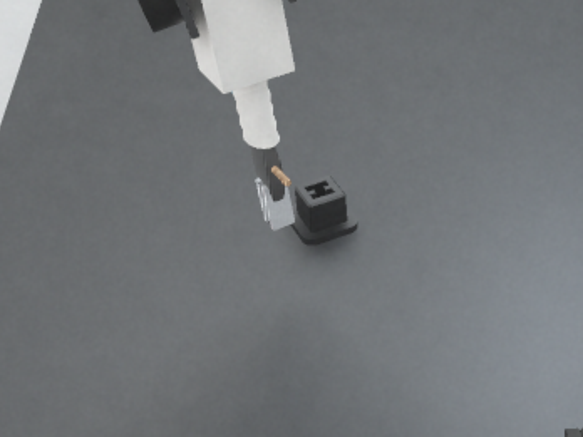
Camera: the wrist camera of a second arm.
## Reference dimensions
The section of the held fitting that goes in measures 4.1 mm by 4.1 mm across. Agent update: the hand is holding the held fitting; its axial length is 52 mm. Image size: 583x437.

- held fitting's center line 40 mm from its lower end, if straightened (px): (253, 11)
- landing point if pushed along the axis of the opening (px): (283, 246)
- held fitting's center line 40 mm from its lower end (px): (232, 8)
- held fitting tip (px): (280, 221)
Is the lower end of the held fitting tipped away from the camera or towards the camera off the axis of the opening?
towards
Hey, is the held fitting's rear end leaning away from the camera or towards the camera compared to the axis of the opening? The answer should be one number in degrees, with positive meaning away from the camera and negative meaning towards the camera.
4
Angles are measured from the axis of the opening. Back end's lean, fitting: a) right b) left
b
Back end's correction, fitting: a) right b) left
a
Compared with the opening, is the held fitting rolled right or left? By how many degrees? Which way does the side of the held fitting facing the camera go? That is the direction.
Hard to tell from this view: somewhere between 7° left and 25° right. I'd look again from closer, or from another side.
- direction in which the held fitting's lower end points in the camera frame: [0.12, 0.88, 0.47]
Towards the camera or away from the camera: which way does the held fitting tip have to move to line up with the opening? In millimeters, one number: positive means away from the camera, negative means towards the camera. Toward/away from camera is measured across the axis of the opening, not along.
16.1
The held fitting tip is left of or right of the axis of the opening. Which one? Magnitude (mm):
left, 7.9 mm
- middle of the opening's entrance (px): (319, 189)
